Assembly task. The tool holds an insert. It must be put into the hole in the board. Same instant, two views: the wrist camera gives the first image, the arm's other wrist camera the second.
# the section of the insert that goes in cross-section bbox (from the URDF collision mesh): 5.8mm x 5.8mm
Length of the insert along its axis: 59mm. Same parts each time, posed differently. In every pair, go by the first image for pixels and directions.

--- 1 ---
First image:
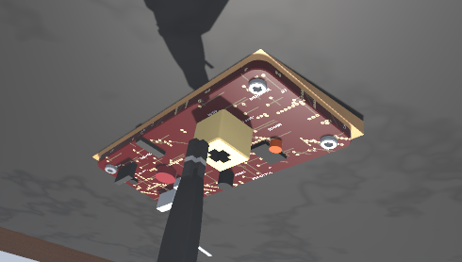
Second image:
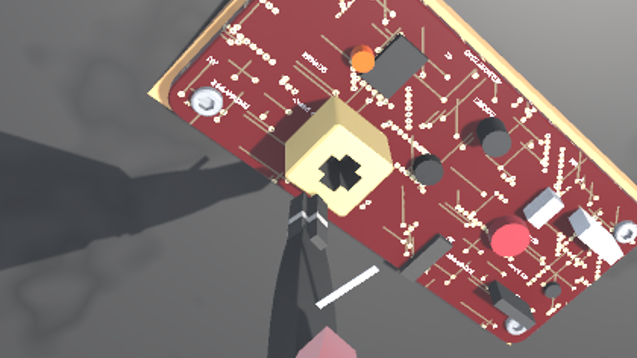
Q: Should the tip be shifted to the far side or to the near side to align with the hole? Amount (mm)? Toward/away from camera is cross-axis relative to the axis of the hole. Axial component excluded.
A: Far side, 4.5 mm
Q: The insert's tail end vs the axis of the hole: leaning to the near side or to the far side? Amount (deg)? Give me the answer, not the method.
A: Near side, 2°
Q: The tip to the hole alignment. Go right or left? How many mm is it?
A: Right, 6.4 mm
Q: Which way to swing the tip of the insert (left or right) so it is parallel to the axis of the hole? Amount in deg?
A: Right, 1°
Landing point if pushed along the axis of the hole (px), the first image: [199, 143]
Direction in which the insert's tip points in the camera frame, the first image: [0.21, -0.73, 0.65]
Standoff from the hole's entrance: 0.3 mm

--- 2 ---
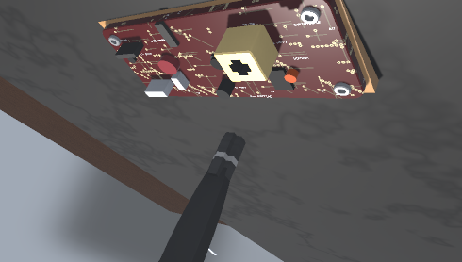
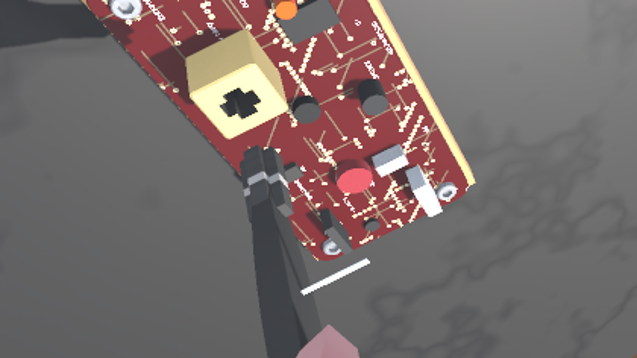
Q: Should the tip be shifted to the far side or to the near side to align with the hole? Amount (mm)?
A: Far side, 0.6 mm
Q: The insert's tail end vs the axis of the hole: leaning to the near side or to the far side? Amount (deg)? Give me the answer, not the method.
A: 0°
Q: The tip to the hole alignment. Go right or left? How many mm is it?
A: Left, 6.7 mm
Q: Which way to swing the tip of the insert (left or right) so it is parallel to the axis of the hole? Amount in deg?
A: 0°
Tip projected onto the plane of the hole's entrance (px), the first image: [261, 75]
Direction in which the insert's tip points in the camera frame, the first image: [0.44, -0.79, 0.44]
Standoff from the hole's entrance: 21.7 mm

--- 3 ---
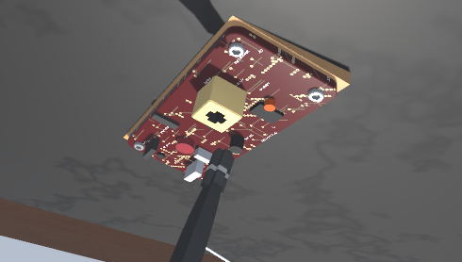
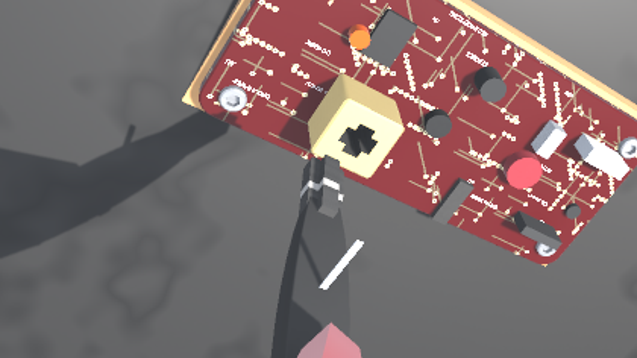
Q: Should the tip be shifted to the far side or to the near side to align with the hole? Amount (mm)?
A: Far side, 8.0 mm
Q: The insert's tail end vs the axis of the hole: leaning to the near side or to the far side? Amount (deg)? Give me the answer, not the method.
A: Near side, 6°
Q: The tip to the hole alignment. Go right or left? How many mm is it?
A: Left, 4.8 mm
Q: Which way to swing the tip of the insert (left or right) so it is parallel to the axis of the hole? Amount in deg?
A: Left, 7°
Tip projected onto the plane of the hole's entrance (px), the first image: [234, 106]
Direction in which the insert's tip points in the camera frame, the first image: [0.37, -0.67, 0.64]
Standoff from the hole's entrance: 17.6 mm

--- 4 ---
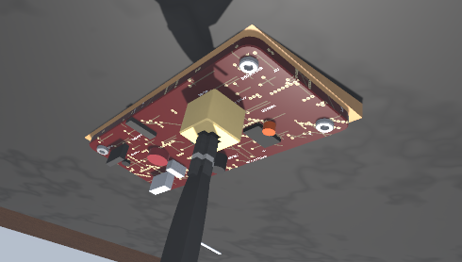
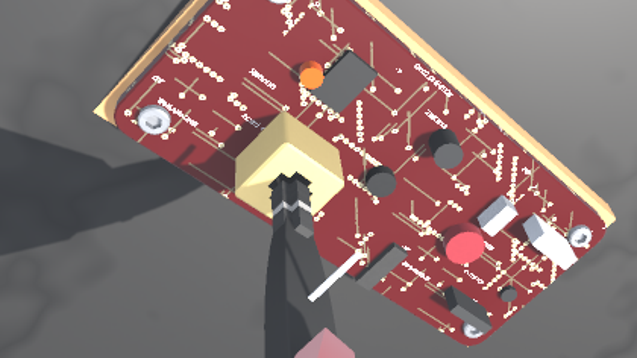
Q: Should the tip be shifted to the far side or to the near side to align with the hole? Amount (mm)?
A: 0.0 mm
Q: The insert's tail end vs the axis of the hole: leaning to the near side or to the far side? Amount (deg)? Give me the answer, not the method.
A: 0°
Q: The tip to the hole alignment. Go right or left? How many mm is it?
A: Right, 0.2 mm
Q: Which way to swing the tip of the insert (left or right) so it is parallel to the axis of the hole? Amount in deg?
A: 0°
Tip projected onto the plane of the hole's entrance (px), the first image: [208, 137]
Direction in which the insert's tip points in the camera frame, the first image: [0.26, -0.77, 0.58]
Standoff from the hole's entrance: 0.6 mm
